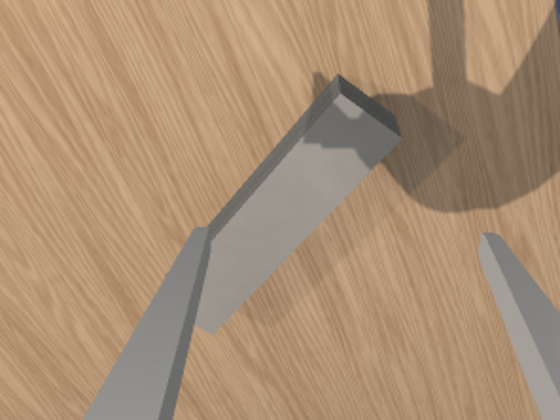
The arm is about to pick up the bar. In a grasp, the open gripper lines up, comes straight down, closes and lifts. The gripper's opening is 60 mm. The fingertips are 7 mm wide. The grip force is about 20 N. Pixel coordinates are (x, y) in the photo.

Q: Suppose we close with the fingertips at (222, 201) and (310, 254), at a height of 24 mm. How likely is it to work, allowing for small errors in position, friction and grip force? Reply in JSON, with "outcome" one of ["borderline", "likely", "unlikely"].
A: {"outcome": "borderline"}
